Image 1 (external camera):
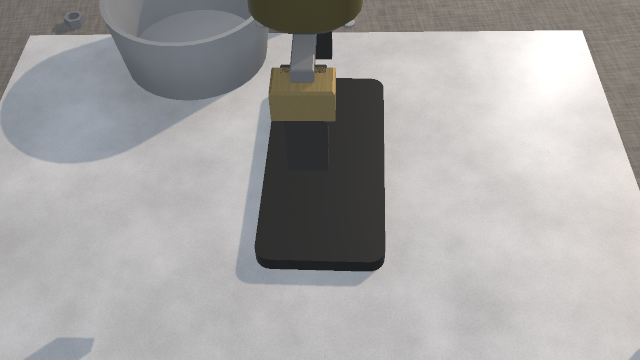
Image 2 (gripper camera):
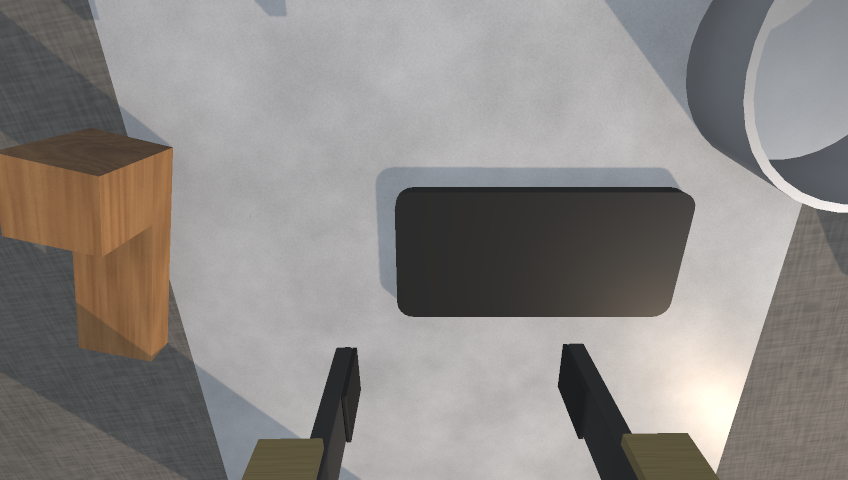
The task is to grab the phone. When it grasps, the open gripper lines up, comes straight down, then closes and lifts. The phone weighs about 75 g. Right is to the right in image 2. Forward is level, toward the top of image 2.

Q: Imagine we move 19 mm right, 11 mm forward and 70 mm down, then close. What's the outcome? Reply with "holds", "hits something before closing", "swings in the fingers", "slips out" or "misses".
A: misses
